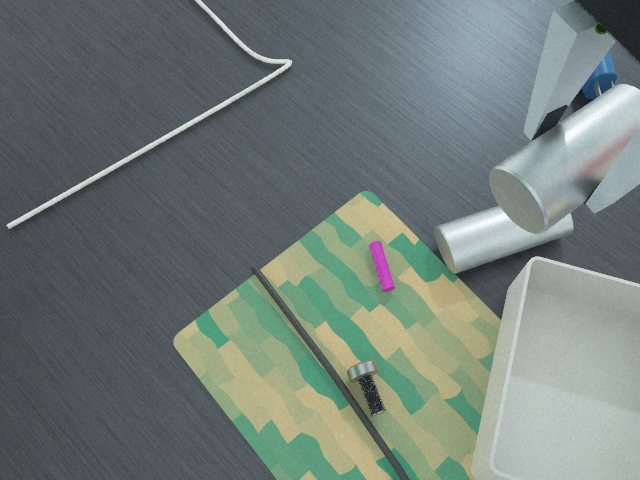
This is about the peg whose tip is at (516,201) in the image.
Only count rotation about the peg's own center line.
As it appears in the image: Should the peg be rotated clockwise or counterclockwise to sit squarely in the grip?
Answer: counterclockwise
